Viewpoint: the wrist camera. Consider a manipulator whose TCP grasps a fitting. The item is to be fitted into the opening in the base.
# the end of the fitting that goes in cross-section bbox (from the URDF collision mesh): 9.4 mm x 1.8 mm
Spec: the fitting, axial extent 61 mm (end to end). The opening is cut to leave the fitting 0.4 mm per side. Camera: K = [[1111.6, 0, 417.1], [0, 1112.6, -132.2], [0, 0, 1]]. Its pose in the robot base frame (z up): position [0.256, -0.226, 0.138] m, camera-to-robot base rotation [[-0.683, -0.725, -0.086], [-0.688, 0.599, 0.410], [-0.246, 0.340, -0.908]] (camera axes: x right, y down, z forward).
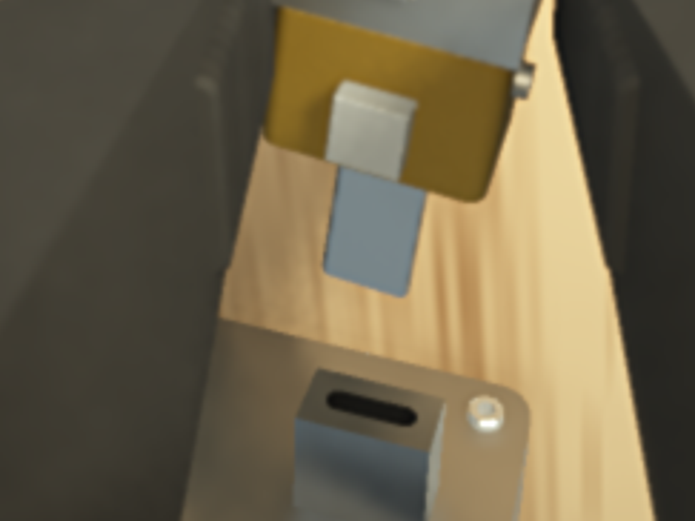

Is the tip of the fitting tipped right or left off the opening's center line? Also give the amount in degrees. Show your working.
Tip at (365, 280)
30 mm back along its center line: (408, 26)
If it were straight, that would be at (377, 20)
The difference has a component of 31.4 px right
At about 10.92 px/mm, that's 31.4 / 10.92 = 2.9 mm
Its tail end leans asin(2.9 / 30) = 6° that way, so its tip points left
So: left, 6°

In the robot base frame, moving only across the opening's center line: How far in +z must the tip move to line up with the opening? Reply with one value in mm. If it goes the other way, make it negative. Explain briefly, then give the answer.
Move right ≈ 1.3 mm, along [-0.72, -0.65, -0.25]
Move away from the camera ≈ 1.2 mm, along [0.19, 0.17, -0.97]
z: 1.3 × -0.25 + 1.2 × -0.97 = -1.5 mm
So: -1.5

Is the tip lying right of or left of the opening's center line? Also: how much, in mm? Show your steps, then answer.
Tip at (365, 280), opening at (371, 408)
Gap along the axis ≈ 18.3 mm
Pushed straight in, it lands at (359, 416)
Its miss has a component of 11.8 px left
Scale that way ≈ 9.26 px/mm
Offset = 11.8 / 9.26 = 1.3 mm
So: left, 1.3 mm

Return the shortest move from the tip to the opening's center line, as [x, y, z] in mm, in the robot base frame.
[-0.7, -0.6, -1.4]

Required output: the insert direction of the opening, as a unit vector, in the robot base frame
[-0.67, 0.74, 0.00]

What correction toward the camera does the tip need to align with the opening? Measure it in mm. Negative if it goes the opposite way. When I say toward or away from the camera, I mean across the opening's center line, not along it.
-1.2

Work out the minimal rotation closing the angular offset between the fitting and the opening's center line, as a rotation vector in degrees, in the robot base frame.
[0, 0, 6]

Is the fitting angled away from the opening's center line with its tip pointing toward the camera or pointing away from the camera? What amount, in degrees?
away, 1°

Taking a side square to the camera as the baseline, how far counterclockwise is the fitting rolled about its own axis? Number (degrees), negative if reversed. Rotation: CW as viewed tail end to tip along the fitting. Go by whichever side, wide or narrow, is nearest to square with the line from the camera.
-11
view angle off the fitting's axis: 47°
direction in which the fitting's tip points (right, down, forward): [-0.15, 0.91, 0.38]
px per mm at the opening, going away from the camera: 7.5
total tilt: 6°
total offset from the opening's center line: 1.7 mm
